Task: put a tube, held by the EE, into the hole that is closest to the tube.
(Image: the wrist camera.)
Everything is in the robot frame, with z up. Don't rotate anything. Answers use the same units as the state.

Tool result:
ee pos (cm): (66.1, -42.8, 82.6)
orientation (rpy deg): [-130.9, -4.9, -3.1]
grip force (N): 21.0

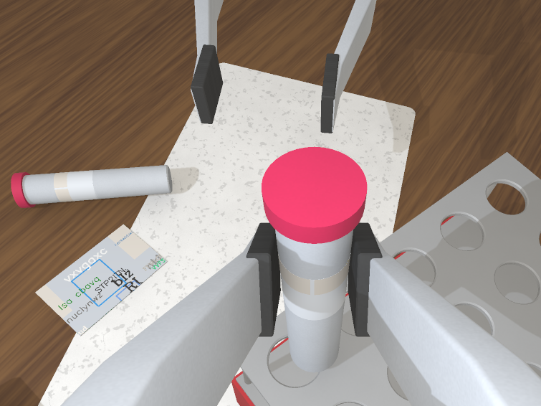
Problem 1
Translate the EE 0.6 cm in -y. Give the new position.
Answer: (66.1, -43.4, 82.6)
